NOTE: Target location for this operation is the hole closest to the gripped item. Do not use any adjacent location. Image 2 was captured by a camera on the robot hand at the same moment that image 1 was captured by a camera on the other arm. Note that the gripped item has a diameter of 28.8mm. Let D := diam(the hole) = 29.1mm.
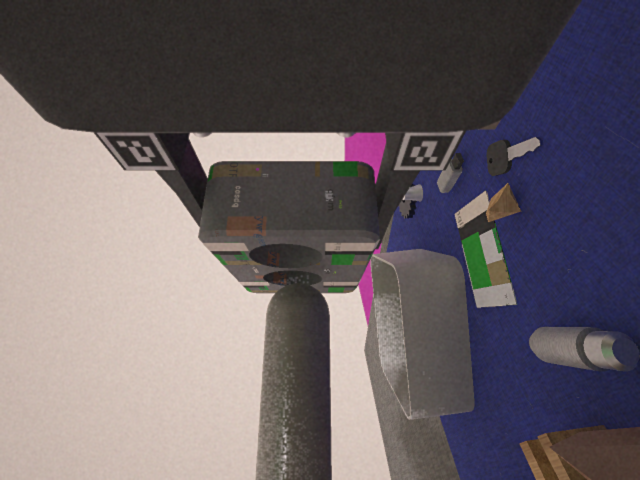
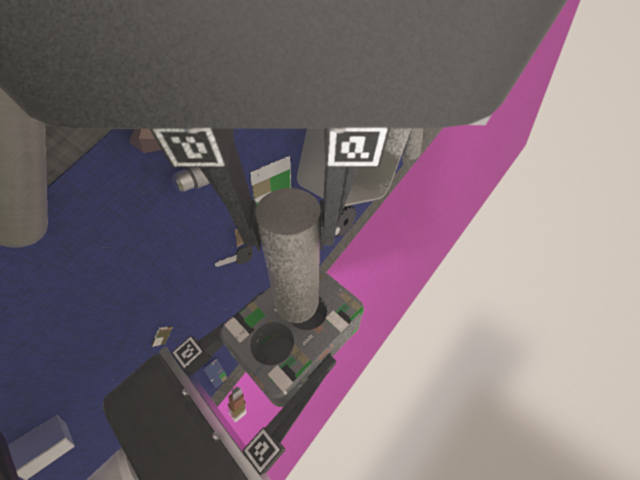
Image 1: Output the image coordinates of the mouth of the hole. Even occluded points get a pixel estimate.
(292, 279)
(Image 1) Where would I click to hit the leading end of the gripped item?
(298, 284)
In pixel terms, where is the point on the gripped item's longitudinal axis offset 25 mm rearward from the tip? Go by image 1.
(297, 340)
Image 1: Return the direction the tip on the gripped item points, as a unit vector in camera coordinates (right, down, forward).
[0.00, -0.92, 0.38]
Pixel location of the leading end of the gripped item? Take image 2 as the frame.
(297, 310)
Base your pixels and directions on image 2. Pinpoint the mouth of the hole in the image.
(306, 310)
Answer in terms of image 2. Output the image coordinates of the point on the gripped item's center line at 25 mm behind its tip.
(296, 292)
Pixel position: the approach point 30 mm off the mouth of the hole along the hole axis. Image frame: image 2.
(306, 289)
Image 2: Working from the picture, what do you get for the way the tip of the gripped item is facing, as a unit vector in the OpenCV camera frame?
[-0.01, 0.62, 0.78]
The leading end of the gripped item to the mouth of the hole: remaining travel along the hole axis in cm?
0.42 cm
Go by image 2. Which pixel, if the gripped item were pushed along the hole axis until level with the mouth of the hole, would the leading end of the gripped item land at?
(297, 312)
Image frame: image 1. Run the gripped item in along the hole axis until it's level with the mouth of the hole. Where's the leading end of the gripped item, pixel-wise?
(299, 275)
